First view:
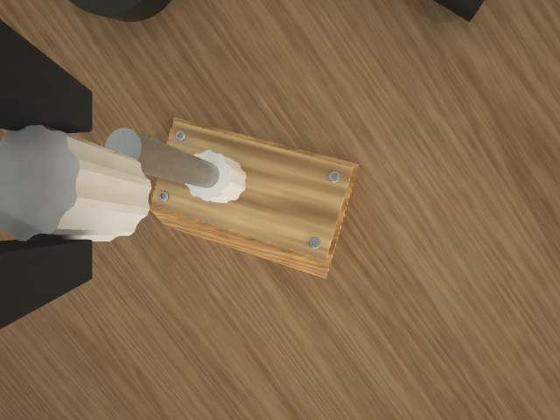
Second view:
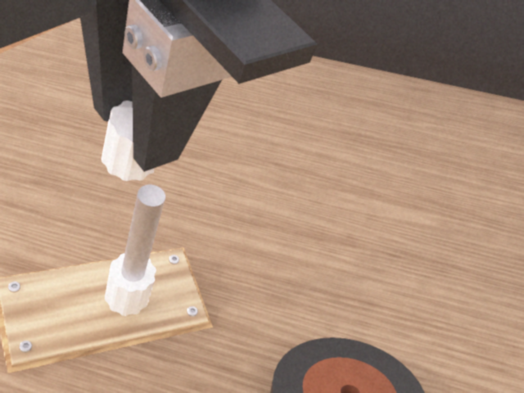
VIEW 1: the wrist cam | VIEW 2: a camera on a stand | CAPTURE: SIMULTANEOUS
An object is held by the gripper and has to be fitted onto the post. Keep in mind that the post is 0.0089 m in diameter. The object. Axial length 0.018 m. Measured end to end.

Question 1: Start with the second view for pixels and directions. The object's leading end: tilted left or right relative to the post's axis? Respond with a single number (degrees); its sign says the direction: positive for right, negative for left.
-2

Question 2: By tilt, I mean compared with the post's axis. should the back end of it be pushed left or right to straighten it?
left

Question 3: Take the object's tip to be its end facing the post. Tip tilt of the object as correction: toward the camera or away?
As correction, the tip should be tilted 2° toward the camera.

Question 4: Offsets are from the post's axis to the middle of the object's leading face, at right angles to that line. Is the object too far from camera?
Yes

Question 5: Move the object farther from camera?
No
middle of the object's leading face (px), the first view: (111, 196)
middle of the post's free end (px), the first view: (122, 148)
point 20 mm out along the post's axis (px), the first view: (45, 123)
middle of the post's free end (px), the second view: (151, 195)
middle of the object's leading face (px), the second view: (129, 159)
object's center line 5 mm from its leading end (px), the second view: (131, 149)
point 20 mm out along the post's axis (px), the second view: (161, 153)
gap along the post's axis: 7 mm
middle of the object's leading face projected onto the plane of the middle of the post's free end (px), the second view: (126, 174)
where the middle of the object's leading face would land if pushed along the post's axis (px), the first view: (133, 198)

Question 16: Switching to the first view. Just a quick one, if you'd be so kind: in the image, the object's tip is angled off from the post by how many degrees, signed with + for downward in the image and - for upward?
+3°

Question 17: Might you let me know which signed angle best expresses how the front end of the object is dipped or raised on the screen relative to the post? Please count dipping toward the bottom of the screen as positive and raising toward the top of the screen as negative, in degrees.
+3°
